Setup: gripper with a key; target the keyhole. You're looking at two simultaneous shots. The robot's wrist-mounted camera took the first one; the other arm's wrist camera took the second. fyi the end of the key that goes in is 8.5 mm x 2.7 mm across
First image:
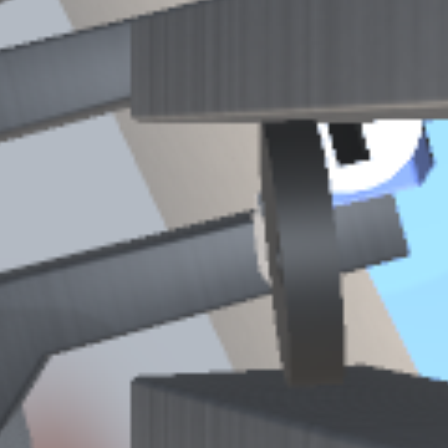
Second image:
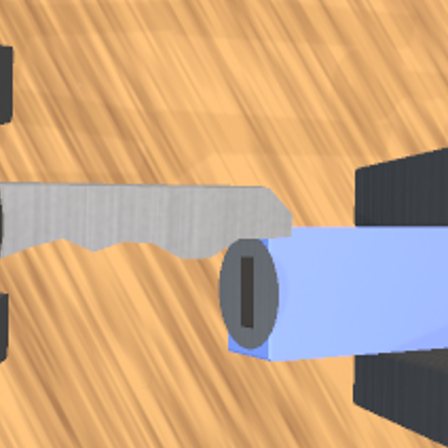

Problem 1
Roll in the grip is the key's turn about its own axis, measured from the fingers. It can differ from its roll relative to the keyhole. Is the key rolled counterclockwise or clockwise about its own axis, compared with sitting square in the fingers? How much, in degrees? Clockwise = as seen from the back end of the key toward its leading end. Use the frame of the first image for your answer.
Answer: 6° counterclockwise
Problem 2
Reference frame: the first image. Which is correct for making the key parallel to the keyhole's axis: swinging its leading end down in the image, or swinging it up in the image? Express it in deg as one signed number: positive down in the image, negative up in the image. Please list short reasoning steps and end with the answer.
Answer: Leading end at (267, 225)
50 mm back along its center line: (307, 258)
If it were straight, that would be at (175, 287)
The difference has a component of 34.9 px up in the image
At about 13.92 px/mm, that's 34.9 / 13.92 = 2.5 mm
Its back end leans asin(2.5 / 50) = 3° that way, so its leading end points down in the image
Final answer: -3
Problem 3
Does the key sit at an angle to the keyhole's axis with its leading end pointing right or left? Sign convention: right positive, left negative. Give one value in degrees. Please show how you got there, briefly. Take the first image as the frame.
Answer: Leading end at (267, 225)
50 mm back along its center line: (307, 258)
If it were straight, that would be at (175, 287)
The difference has a component of 129.9 px right
At about 14.5 px/mm, that's 129.9 / 14.5 = 9.0 mm
Its back end leans asin(9.0 / 50) = 10° that way, so its leading end points left
Final answer: -10
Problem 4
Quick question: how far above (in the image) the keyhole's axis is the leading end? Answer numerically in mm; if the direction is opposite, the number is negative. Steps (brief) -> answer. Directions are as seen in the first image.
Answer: Leading end at (267, 225), keyhole at (342, 120)
Gap along the axis ≈ 0.4 mm
Pushed straight in, it lands at (268, 225)
Its miss has a component of 107.0 px down in the image
Scale that way ≈ 9.89 px/mm
Offset = 107.0 / 9.89 = 10.8 mm
Final answer: -10.8
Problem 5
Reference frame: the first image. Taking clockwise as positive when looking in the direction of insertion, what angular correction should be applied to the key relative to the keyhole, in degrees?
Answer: -9°
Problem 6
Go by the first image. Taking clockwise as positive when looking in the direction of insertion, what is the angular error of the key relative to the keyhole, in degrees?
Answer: 9°
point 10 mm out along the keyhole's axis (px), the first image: (333, 123)
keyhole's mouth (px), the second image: (247, 292)
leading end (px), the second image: (287, 224)
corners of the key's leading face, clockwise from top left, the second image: (283, 211), (292, 214), (291, 236), (282, 233)
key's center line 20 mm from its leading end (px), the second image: (118, 223)
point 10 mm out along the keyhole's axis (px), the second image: (176, 294)
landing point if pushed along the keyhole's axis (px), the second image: (290, 224)
